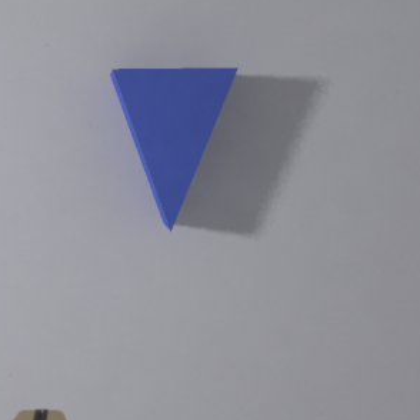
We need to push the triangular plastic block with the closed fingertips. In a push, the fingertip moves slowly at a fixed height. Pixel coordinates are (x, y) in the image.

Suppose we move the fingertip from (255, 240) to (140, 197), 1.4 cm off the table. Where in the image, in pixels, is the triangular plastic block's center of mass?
(169, 125)

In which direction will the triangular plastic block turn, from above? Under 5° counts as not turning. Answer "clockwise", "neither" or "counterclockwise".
clockwise
